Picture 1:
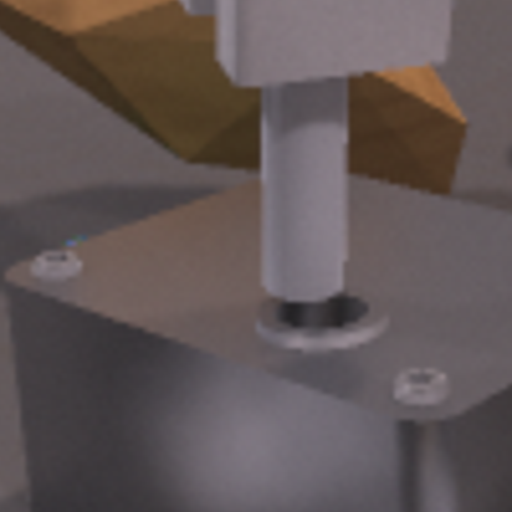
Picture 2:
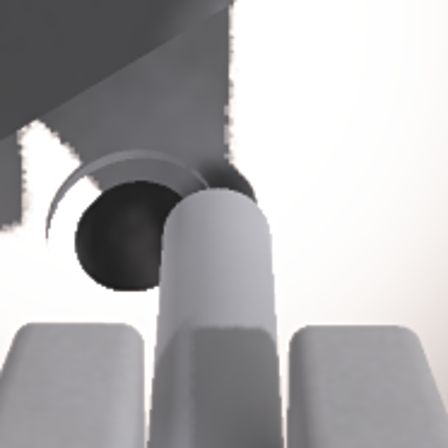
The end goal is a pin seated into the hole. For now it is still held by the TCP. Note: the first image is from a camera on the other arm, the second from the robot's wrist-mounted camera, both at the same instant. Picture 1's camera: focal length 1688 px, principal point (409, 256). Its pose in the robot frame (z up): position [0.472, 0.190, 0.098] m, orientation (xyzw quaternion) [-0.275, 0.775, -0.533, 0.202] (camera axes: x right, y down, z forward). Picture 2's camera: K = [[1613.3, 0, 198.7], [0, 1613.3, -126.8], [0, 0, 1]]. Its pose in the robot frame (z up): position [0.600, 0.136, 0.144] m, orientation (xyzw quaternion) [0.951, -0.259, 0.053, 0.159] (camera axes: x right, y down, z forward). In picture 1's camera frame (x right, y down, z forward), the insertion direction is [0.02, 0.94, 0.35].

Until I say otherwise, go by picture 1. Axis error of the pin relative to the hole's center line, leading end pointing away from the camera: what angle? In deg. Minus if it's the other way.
11

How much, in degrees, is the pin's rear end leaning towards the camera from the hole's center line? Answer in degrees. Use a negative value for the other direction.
11

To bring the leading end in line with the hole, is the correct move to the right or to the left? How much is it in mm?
1.7 mm right

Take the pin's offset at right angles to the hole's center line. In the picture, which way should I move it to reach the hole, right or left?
right

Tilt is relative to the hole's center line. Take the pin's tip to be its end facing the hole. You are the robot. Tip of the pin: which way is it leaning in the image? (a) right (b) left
b

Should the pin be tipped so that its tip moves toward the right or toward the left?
Its tip should move toward the right.

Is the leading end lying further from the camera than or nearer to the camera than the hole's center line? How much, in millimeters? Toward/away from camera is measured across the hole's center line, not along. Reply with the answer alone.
6.1 mm further

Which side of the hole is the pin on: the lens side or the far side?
the far side

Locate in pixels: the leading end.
(303, 280)

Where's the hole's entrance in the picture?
(321, 310)

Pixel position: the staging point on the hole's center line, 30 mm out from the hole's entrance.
(309, 24)

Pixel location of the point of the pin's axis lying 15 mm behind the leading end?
(304, 156)

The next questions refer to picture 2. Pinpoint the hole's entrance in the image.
(135, 237)

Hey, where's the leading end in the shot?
(217, 238)

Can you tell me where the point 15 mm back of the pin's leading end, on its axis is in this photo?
(216, 342)

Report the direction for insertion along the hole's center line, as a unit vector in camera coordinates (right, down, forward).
[-0.18, -0.27, 0.94]

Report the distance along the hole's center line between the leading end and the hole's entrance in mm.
1.0 mm

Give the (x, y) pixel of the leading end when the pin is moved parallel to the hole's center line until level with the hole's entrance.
(215, 231)

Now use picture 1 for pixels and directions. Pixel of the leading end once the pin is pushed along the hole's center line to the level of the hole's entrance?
(303, 289)

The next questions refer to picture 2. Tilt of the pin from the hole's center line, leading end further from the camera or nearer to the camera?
further

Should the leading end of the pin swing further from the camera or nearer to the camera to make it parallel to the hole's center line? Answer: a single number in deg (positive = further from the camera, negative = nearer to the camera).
-4

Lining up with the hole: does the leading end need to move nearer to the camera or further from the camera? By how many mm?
2.0 mm nearer
